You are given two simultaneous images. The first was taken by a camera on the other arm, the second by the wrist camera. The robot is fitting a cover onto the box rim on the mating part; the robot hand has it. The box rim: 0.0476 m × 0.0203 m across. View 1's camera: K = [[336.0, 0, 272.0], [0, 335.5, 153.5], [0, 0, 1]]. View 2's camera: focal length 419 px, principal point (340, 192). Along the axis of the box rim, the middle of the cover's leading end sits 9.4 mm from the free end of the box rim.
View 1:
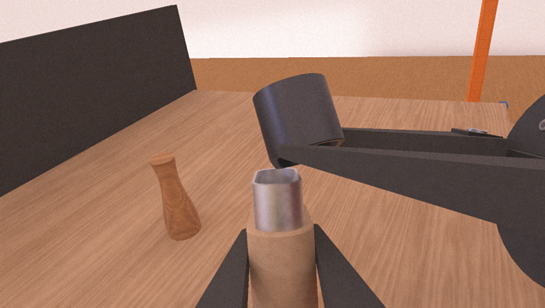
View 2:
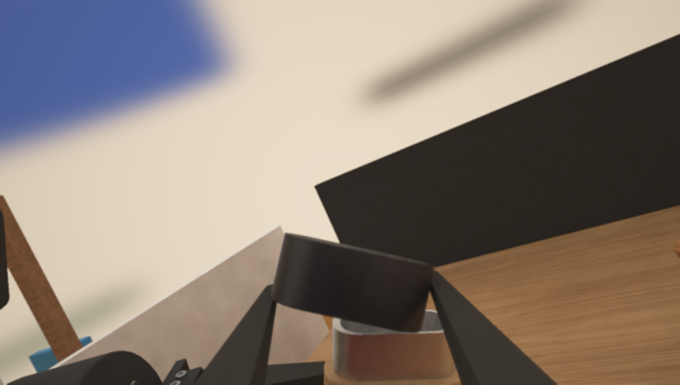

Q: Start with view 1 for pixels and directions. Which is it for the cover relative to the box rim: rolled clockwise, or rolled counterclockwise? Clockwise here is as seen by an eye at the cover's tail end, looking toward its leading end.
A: clockwise
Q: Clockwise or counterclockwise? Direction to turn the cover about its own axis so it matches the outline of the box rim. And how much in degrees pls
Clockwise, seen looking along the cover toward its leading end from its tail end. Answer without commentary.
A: counterclockwise, 2°
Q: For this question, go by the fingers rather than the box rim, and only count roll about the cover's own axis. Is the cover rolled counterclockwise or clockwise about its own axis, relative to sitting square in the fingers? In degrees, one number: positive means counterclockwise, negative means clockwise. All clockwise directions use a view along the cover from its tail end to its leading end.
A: 3
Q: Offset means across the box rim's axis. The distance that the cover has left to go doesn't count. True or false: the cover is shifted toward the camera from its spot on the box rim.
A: True
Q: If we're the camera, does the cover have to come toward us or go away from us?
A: away from us
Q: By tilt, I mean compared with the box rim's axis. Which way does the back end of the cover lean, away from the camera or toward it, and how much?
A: Away from the camera, 13 degrees.
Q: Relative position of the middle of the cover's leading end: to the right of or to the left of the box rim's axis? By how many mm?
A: right, 13 mm
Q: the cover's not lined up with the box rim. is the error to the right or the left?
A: to the right
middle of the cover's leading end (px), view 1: (306, 156)
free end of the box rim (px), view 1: (276, 175)
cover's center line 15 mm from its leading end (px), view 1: (295, 119)
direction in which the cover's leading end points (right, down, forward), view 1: [0.27, 0.95, -0.14]
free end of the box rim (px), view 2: (394, 321)
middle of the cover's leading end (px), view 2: (345, 312)
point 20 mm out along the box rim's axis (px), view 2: (395, 271)
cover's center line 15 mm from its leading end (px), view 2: (354, 269)
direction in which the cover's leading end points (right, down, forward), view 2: [-0.21, 0.97, -0.08]
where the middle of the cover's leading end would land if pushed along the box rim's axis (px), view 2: (345, 337)
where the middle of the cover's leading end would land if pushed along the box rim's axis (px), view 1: (307, 180)
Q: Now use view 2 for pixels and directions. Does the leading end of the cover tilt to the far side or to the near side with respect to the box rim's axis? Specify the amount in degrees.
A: near side, 13°
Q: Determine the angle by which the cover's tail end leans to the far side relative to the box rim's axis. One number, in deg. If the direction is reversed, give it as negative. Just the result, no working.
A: 13
